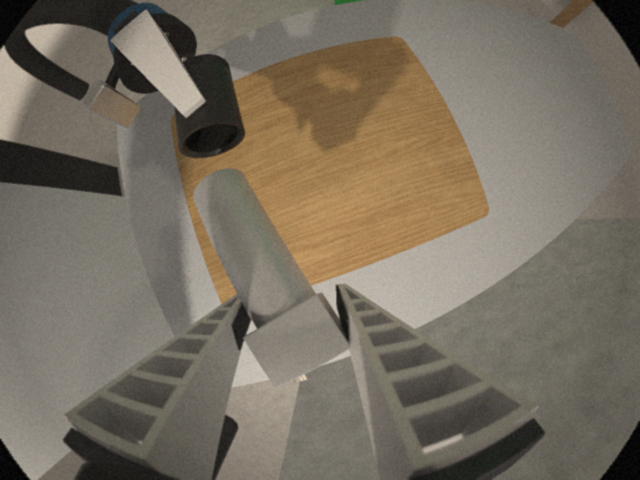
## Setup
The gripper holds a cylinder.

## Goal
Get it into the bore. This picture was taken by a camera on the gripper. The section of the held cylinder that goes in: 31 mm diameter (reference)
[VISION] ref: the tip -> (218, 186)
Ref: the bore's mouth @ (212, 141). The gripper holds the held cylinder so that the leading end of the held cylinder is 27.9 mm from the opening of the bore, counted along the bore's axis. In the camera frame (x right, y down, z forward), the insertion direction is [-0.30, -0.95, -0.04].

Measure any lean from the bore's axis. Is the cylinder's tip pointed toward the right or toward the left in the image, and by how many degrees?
Toward the left, 10°

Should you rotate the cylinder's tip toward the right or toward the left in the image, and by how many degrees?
Toward the right, 10°

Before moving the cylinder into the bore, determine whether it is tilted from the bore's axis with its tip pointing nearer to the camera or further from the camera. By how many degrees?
further, 19°

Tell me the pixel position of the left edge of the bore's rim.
(186, 149)

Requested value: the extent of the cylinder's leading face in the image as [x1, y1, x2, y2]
[195, 168, 240, 203]

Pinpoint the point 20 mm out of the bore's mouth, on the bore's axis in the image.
(218, 172)

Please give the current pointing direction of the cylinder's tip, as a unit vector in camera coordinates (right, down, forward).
[-0.53, -0.82, 0.21]

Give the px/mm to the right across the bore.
1.7

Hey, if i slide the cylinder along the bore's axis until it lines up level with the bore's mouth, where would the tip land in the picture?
(209, 143)
